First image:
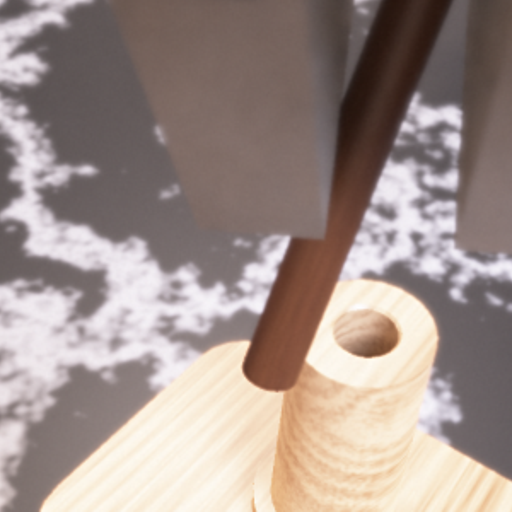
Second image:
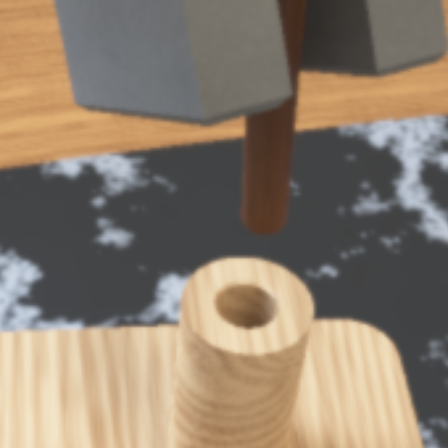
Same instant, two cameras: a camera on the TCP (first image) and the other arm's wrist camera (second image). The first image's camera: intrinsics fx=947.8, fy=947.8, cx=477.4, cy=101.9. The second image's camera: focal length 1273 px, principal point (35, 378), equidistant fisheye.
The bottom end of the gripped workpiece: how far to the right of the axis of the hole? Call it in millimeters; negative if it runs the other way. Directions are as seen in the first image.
-8.9
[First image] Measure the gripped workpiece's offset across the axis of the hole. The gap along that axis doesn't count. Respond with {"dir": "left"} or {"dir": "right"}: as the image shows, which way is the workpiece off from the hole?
{"dir": "left"}
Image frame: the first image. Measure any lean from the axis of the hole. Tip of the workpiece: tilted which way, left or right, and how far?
11° to the left
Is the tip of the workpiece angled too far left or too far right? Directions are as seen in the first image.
Too far left
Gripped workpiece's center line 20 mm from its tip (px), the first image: (338, 198)
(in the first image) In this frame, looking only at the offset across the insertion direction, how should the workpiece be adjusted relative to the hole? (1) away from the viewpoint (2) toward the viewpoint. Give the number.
1
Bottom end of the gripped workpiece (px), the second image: (264, 215)
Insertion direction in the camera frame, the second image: [0.03, 0.65, 0.76]
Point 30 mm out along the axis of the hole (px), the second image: (273, 94)
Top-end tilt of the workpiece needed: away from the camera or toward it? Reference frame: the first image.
The top end needs tilting 10° toward the camera.
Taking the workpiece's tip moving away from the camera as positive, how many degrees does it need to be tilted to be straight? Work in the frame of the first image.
10°
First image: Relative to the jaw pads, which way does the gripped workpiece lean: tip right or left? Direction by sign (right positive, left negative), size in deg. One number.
-16
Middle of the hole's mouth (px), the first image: (366, 330)
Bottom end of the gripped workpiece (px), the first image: (270, 371)
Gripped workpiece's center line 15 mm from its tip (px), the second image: (269, 141)
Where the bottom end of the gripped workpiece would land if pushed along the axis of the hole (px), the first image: (267, 388)
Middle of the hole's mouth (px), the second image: (247, 304)
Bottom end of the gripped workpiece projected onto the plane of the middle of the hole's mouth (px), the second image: (262, 230)
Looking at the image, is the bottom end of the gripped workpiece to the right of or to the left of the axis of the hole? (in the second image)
Right
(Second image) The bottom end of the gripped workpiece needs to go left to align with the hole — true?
Yes
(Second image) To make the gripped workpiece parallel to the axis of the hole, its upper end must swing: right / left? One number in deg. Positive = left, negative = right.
-2
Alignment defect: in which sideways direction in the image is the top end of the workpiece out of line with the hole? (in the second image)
Left
